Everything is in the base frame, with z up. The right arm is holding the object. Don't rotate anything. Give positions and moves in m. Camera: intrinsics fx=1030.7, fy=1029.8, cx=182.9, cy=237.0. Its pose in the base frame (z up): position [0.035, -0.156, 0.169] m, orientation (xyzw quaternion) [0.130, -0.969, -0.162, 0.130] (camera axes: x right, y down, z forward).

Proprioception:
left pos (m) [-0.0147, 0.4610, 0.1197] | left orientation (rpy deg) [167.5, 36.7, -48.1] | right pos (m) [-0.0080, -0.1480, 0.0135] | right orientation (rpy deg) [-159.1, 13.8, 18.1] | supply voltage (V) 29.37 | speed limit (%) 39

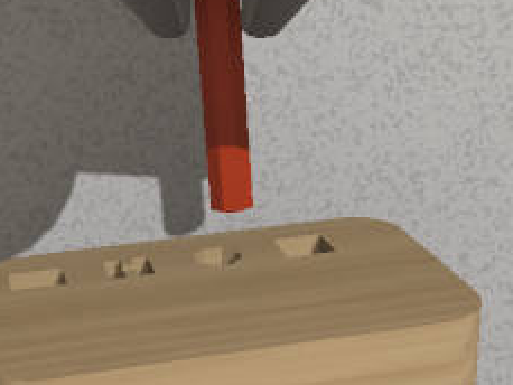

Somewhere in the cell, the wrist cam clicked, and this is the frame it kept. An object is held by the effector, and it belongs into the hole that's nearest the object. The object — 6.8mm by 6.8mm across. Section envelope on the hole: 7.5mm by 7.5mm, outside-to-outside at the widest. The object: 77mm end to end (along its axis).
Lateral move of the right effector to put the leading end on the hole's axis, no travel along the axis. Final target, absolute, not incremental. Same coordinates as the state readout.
[-0.0058, -0.1472, 0.0123]
